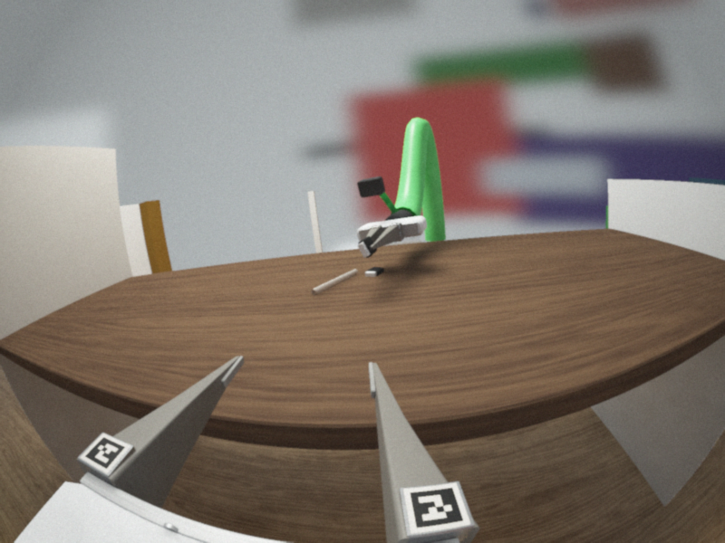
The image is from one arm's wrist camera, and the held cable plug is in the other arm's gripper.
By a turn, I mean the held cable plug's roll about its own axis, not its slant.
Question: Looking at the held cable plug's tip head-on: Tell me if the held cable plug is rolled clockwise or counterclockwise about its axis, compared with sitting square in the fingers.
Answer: Counterclockwise
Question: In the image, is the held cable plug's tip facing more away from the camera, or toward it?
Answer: Toward
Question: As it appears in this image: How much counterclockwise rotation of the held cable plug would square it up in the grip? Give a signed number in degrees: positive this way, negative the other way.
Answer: -20
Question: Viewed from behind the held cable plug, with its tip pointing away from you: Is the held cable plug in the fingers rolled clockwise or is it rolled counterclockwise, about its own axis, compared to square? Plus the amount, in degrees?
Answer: Clockwise, 20°
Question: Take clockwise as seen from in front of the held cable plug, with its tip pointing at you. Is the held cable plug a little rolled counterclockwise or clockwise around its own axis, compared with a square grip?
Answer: Counterclockwise
